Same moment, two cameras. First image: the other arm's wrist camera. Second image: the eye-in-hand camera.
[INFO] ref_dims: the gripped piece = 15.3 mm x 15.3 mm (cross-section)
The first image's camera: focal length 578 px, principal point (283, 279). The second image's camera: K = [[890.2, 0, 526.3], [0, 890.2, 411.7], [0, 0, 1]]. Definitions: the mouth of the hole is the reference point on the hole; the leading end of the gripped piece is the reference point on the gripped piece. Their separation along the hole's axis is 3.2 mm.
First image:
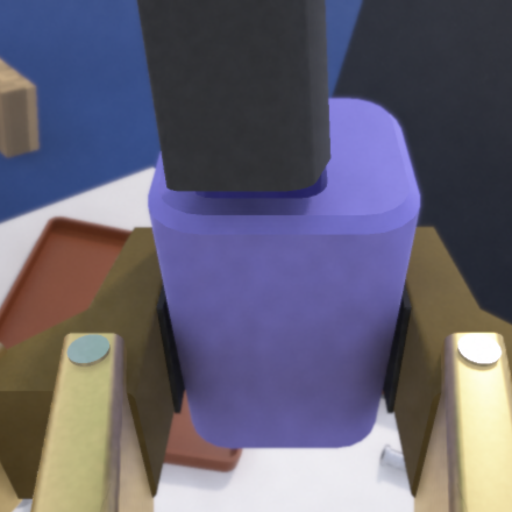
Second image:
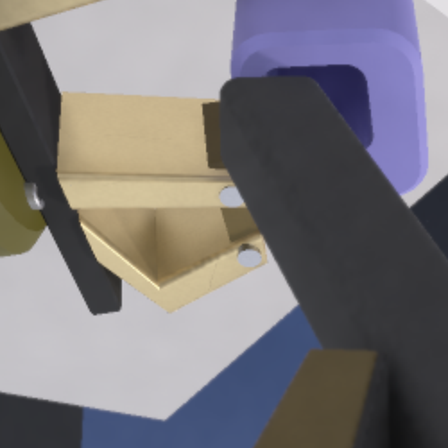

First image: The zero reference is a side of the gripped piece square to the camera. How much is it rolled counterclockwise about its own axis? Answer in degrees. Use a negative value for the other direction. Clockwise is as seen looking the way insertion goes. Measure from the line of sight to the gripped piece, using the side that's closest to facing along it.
-17
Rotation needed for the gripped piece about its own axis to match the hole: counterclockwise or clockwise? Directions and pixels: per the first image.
Counterclockwise
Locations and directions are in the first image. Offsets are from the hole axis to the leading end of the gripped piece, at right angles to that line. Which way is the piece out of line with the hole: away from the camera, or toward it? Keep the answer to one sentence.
It is out of line toward the camera.
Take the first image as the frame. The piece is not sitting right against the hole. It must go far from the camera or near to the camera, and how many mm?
Far from the camera, by 7 mm.
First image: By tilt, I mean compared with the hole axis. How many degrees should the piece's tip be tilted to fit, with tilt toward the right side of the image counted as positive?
-3°
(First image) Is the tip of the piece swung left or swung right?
It's swung right.
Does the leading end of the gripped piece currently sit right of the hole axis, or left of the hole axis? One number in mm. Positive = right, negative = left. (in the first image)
-1
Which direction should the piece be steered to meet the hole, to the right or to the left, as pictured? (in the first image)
It should be steered to the right.
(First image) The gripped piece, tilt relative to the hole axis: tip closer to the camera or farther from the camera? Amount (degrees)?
19° closer
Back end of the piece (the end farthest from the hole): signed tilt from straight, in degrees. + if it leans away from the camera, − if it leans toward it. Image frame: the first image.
19°
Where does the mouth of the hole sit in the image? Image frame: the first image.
(259, 158)
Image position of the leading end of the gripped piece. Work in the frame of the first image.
(252, 170)
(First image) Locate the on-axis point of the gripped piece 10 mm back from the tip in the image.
(243, 70)
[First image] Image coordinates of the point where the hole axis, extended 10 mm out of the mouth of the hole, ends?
(256, 77)
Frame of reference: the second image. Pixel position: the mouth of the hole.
(319, 112)
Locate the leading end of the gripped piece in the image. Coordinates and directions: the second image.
(271, 124)
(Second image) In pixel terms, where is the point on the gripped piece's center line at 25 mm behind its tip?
(325, 211)
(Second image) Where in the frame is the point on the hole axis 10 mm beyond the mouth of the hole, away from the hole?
(320, 150)
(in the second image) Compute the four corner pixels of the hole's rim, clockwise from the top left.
(257, 68), (365, 63), (375, 151), (277, 157)
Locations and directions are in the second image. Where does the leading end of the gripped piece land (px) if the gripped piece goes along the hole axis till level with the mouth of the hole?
(271, 112)
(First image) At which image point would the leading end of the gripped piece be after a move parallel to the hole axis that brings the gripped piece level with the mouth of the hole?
(253, 195)
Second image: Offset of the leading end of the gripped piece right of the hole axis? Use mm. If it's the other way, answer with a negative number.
-7
